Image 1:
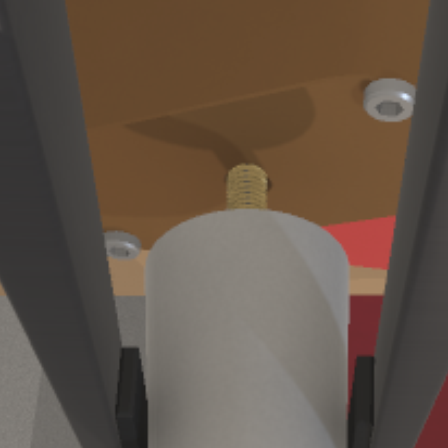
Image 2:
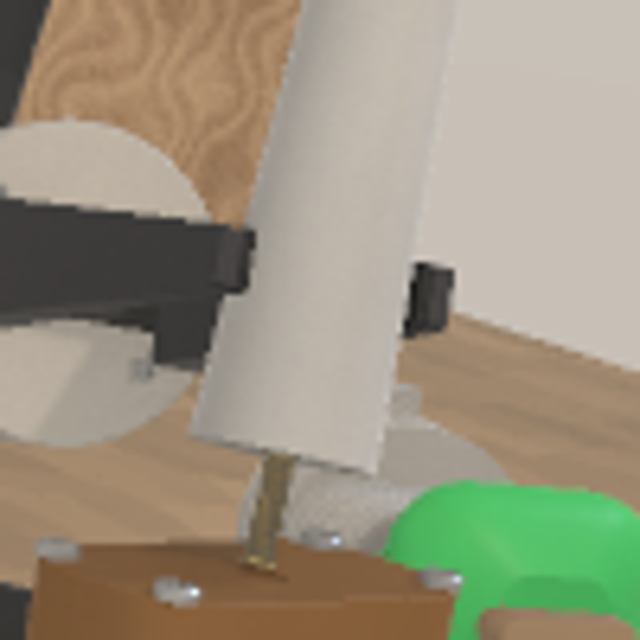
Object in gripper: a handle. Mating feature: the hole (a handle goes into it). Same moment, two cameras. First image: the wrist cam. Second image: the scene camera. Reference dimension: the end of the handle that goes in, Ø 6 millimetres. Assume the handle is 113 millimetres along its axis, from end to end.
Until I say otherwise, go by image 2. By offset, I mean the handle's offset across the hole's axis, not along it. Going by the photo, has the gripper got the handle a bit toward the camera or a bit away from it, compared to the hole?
A bit away from the camera, 3.0 mm.
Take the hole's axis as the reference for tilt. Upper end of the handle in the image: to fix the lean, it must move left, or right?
left
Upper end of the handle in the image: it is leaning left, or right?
right
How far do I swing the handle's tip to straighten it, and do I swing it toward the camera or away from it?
12°, away from the camera
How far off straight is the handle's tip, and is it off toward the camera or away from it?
12°, toward the camera
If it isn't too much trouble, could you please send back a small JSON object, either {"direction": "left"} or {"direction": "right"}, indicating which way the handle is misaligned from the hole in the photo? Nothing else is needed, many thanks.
{"direction": "left"}
